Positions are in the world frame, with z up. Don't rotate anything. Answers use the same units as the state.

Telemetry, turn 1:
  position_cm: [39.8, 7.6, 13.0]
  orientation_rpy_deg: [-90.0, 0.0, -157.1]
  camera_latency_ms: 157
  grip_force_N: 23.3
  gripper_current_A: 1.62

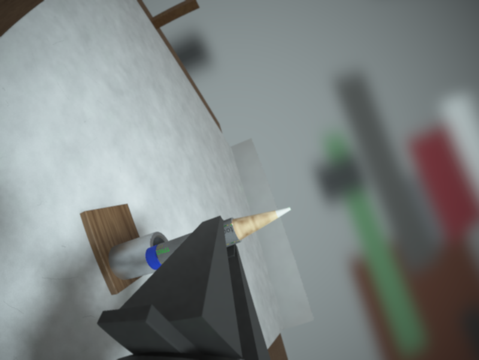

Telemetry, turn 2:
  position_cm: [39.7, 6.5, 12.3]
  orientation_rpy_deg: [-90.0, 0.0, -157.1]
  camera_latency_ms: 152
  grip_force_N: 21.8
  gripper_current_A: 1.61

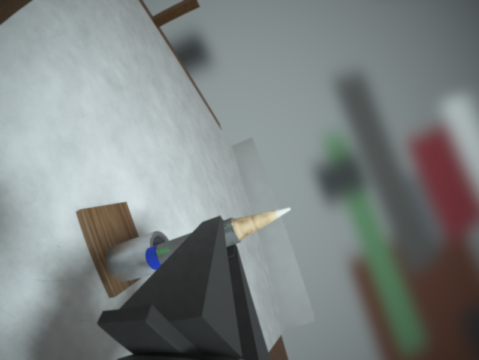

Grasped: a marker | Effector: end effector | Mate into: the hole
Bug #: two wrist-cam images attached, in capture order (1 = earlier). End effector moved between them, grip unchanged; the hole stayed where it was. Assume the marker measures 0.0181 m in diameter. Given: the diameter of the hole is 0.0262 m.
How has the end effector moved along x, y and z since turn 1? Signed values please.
[-0.1, -1.1, -0.7]
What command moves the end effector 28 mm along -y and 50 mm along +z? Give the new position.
[39.7, 3.7, 17.3]
